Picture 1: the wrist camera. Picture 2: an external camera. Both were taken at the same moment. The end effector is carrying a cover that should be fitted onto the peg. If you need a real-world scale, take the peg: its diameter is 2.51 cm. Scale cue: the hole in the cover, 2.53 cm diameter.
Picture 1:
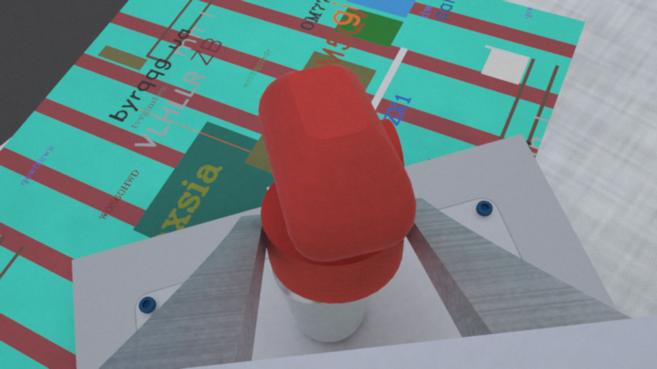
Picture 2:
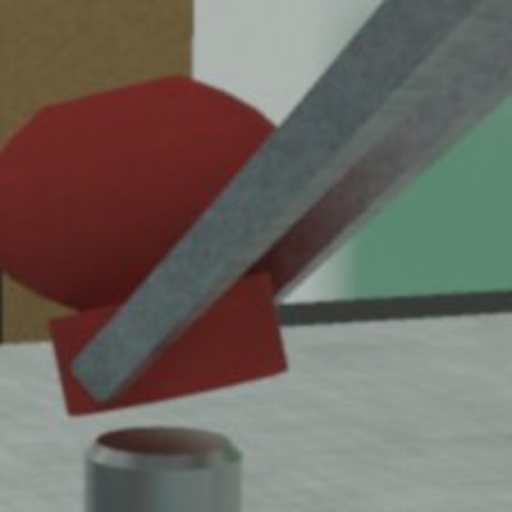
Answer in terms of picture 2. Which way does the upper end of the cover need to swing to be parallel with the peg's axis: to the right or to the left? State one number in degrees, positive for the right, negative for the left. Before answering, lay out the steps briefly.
Lower end at (177, 393)
30 mm back along its center line: (138, 209)
If it were straight, that would be at (179, 206)
The difference has a component of 41.5 px to the left
At about 6.33 px/mm, that's 41.5 / 6.33 = 6.6 mm
Its upper end leans asin(6.6 / 30) = 13° that way, so its lower end points to the right
So: 13
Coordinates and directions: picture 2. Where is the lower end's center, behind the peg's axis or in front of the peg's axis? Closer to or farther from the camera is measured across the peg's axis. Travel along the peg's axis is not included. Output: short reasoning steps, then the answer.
Picture 2: lower end at (177, 393), peg at (163, 440)
Picture 1: lower end at (335, 246), peg at (314, 257)
Let g be the gap along the axis, d the offset away from picture 2's camera, and s the offset to the right in picture 2
s ≈ 2.2 mm
In picture 2 it looks 7.4 mm out along the axis: 0.98 g + 0.21 d = 7.4
In picture 1 it looks 6.2 mm across the axis (right is positive): 0.98 d + 0.18 s = 6.2
Solving: g = 6.3 mm, d = 5.9 mm
So: behind
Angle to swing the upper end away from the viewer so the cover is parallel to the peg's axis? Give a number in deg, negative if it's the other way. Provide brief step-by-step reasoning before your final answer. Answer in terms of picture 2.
If it were straight, the cover would be seen about 79° from end-on
It's seen about 88° from end-on
Its upper end leans 88 - 79 = 9° away from the viewer, so its lower end points toward the viewer
So: -9
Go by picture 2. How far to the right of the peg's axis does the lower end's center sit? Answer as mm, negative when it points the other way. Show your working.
Lower end at (177, 393), peg at (163, 440)
Gap along the axis ≈ 6.3 mm
Pushed straight on, it lands at (177, 432)
Its miss has a component of 14.1 px to the right
Scale that way ≈ 6.32 px/mm
Offset = 14.1 / 6.32 = 2.2 mm
So: 2.2
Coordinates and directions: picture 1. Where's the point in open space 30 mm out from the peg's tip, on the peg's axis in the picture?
(300, 210)
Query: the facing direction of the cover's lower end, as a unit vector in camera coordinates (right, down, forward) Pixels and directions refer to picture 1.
[0.05, 0.69, 0.72]
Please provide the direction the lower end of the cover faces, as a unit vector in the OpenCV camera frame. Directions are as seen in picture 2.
[0.21, 0.98, -0.01]
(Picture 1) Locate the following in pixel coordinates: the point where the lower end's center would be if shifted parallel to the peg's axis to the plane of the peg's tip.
(337, 254)
